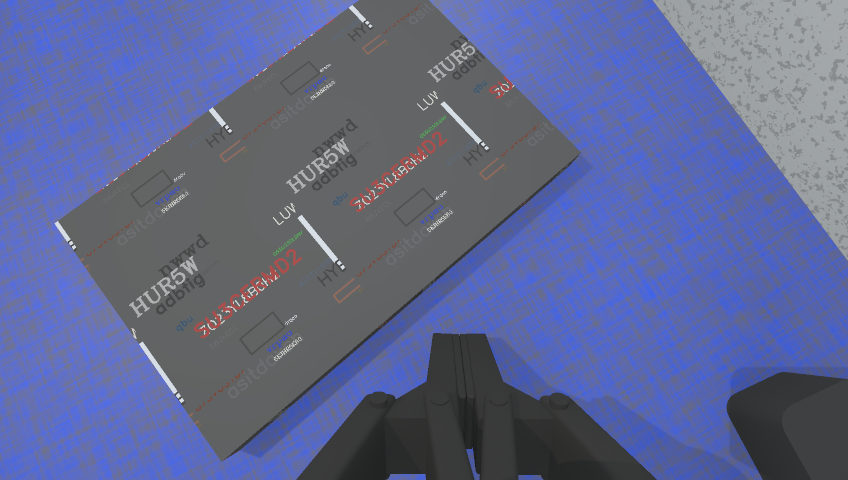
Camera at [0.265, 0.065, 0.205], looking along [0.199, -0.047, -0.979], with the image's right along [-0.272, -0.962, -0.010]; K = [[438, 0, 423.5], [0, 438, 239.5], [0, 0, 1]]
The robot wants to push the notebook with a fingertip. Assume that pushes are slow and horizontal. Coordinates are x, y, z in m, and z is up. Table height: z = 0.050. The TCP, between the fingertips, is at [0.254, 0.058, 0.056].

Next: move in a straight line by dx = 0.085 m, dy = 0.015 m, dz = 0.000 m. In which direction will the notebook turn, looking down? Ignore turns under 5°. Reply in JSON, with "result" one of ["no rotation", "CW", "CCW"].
{"result": "CCW"}
